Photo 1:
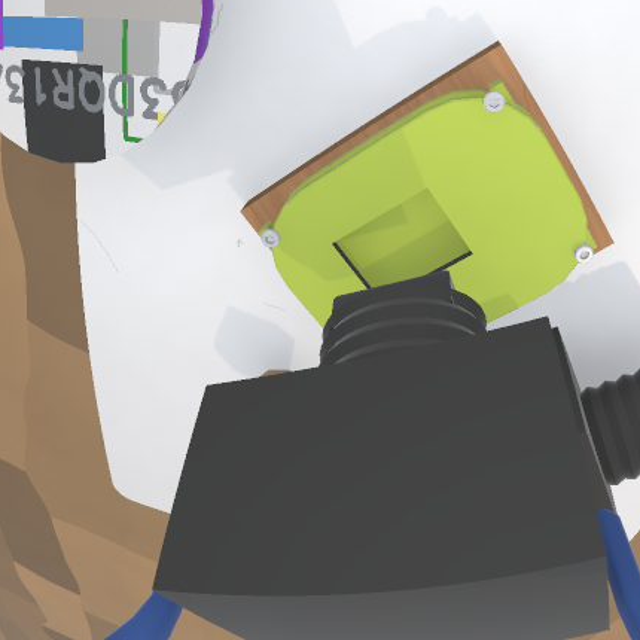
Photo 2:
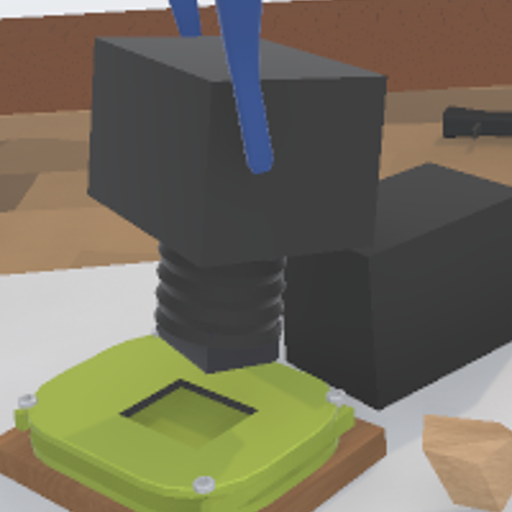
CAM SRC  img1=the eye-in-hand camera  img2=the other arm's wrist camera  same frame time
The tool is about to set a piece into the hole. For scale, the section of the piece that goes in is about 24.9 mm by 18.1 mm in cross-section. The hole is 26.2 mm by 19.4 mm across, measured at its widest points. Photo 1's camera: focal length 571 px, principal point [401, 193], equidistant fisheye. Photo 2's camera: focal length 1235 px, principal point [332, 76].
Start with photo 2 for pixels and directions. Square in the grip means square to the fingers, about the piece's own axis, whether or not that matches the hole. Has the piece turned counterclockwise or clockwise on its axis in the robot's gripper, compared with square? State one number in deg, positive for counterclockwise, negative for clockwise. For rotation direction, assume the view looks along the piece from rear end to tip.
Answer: 18

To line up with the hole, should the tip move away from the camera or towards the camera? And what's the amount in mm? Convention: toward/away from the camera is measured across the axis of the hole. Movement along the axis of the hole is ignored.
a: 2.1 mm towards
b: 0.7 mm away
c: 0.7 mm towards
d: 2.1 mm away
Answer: a

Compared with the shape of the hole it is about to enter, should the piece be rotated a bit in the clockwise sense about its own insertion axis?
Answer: No

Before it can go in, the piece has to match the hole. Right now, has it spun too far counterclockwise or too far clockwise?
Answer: clockwise

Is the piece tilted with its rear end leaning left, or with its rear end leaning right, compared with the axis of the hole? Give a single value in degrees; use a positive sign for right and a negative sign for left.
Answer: 9

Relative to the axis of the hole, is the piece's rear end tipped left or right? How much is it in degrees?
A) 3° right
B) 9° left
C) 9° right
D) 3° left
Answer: C

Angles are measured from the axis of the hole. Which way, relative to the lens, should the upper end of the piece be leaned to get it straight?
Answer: Toward the lens

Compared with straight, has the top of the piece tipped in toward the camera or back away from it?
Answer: It has tipped 5 degrees back away from the camera.
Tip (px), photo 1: [403, 311]
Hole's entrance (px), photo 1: [402, 249]
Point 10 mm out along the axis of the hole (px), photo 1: [399, 271]
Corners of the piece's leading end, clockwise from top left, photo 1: [337, 295], [446, 269], [466, 326], [365, 348]
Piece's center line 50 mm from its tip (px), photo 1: [404, 528]
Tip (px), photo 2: [216, 349]
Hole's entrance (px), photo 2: [188, 412]
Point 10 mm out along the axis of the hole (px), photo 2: [183, 372]
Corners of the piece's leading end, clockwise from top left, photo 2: [159, 336], [224, 326], [274, 362], [206, 374]
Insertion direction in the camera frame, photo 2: [0.07, 0.96, 0.26]
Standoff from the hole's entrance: 13.6 mm
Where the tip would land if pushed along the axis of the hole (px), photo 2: [221, 402]
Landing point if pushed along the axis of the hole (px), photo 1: [406, 279]

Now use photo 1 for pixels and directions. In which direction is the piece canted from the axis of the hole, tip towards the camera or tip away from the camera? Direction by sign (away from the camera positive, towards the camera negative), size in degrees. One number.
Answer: -9

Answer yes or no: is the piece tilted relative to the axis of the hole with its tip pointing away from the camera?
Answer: No
